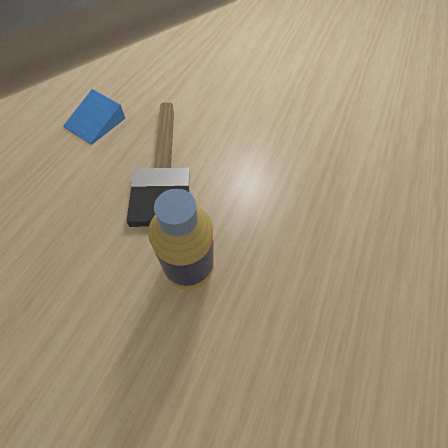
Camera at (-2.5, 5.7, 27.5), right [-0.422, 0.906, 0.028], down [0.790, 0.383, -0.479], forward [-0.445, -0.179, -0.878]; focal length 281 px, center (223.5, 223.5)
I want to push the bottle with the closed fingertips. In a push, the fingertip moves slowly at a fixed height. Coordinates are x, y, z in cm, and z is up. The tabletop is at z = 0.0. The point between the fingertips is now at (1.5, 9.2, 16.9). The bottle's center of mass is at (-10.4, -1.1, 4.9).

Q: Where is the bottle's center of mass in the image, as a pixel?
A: (184, 246)
